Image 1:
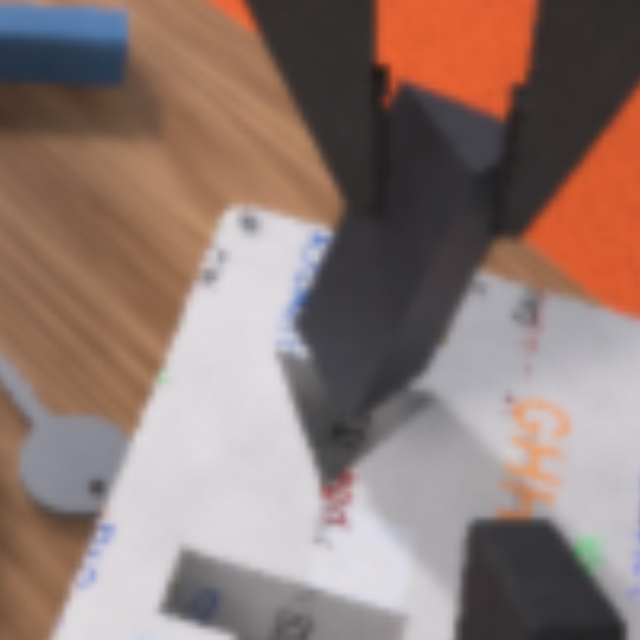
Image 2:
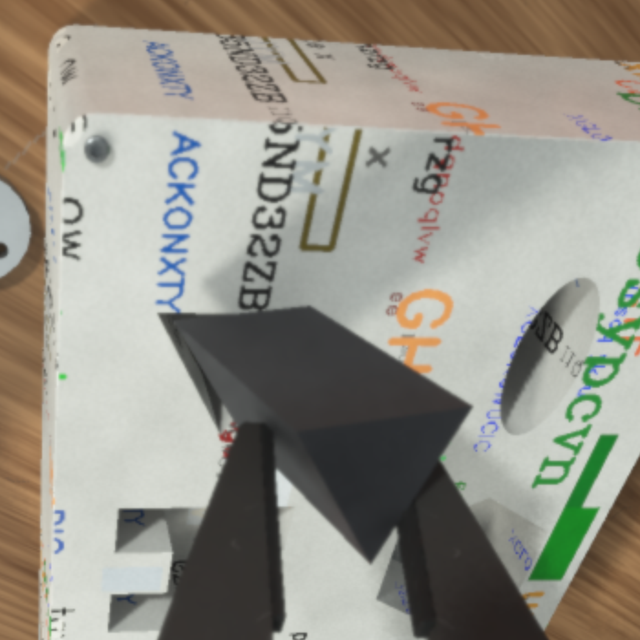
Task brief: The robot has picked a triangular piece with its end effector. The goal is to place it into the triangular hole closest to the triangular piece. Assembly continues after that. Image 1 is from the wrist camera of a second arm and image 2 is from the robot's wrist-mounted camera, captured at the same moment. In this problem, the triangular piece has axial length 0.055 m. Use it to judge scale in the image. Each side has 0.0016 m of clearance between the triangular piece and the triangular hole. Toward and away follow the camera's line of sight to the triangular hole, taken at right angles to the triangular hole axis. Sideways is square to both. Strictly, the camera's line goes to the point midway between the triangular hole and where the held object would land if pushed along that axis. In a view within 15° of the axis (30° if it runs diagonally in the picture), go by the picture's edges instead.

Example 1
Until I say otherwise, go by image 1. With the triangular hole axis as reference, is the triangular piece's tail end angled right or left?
Right
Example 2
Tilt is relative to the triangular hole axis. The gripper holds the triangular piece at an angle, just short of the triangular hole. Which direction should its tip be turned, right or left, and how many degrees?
Right, 8 degrees
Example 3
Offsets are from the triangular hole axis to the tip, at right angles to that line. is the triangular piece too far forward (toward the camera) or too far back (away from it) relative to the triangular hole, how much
too far back, 4.2 mm
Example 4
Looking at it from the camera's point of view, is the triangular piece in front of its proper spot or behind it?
behind
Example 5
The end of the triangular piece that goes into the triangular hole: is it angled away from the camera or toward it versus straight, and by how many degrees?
Toward the camera, 14°
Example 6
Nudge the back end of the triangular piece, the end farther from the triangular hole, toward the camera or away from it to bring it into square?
Toward the camera
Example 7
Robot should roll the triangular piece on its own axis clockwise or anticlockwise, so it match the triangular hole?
clockwise
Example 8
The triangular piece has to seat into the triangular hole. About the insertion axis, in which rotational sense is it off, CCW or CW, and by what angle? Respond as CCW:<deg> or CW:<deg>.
CCW:4
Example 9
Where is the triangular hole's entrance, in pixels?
(346, 409)
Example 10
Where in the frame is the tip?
(355, 374)
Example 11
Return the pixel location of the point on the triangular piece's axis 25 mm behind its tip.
(407, 269)
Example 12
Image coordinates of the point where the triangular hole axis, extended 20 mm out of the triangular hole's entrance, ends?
(366, 340)
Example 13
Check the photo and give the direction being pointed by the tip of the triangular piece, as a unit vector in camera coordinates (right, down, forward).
[-0.25, 0.75, 0.61]
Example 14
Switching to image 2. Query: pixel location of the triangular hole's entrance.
(233, 357)
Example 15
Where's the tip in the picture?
(241, 353)
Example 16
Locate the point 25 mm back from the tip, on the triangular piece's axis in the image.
(295, 398)
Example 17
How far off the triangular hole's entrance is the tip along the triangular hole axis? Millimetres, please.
5.6 mm
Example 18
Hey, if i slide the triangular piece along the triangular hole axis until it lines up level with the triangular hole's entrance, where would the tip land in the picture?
(236, 338)
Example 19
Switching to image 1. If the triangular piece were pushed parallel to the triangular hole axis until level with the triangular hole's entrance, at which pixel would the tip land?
(349, 392)
